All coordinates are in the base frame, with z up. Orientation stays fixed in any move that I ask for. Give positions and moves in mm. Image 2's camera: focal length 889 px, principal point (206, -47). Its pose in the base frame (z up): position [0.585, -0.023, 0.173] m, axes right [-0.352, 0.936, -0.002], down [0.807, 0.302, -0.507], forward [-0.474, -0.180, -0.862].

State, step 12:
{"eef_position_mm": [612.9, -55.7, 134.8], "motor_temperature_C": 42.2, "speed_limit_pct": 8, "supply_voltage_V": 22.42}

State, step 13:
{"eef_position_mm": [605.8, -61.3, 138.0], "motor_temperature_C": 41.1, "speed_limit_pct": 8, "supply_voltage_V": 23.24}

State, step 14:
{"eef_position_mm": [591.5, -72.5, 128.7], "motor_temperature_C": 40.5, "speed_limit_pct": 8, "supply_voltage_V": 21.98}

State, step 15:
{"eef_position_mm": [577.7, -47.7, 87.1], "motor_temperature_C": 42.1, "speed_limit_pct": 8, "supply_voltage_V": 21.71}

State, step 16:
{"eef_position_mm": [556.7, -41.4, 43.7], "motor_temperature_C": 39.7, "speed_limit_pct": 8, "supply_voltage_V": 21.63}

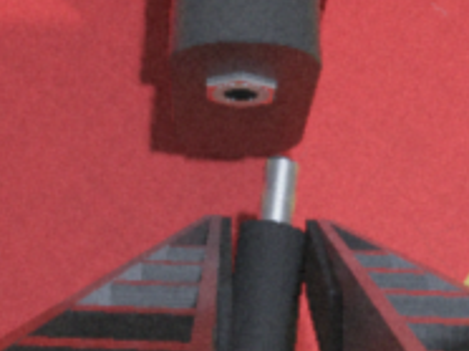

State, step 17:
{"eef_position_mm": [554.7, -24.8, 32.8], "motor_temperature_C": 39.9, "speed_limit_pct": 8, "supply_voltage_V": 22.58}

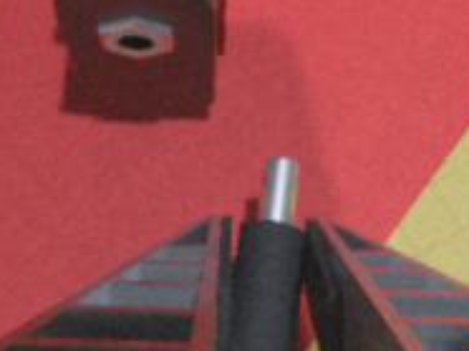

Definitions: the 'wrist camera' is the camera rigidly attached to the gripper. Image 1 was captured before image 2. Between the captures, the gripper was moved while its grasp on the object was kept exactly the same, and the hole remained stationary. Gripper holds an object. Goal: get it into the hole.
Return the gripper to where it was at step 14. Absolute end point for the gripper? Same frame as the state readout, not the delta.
[591.5, -72.5, 128.7]
